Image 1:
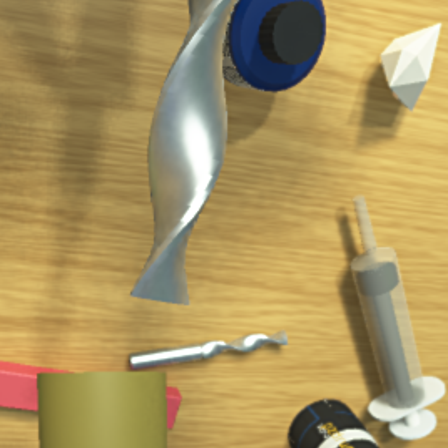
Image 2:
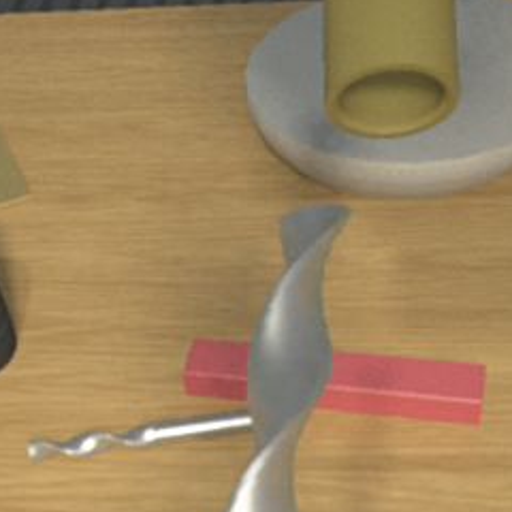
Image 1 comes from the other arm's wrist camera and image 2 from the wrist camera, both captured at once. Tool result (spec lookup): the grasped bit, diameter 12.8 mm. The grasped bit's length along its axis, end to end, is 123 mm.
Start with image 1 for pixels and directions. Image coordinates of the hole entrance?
[102, 372]
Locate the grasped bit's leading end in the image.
[160, 300]
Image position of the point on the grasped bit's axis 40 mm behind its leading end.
[205, 42]
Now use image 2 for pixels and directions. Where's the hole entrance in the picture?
[391, 103]
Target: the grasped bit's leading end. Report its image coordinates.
[314, 217]
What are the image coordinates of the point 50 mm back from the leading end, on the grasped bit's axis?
[267, 500]
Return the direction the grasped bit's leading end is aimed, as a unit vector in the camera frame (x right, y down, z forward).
[0.18, -0.90, 0.40]
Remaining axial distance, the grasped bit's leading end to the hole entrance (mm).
13 mm
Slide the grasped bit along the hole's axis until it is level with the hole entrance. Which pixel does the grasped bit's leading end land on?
[313, 145]
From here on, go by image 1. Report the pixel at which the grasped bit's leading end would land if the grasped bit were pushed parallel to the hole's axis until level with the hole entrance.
[160, 373]
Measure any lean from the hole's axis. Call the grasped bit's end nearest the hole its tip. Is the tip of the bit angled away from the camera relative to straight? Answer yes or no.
yes
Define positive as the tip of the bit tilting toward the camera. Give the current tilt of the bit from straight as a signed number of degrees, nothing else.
-10
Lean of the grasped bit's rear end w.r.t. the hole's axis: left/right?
Right
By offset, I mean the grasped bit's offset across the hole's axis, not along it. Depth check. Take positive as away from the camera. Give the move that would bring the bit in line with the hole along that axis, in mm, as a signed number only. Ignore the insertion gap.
-13
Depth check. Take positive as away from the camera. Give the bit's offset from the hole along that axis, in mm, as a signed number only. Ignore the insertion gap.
+13
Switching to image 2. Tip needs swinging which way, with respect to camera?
Toward the camera.
